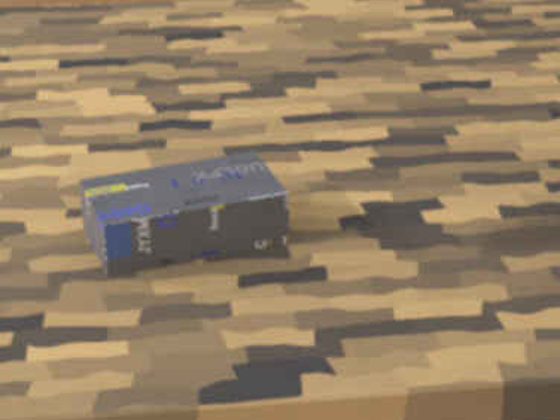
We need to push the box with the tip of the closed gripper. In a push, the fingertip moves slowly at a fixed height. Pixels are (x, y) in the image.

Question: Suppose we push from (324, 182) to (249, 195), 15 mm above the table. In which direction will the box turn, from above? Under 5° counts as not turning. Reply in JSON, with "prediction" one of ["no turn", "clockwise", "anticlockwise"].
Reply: {"prediction": "no turn"}
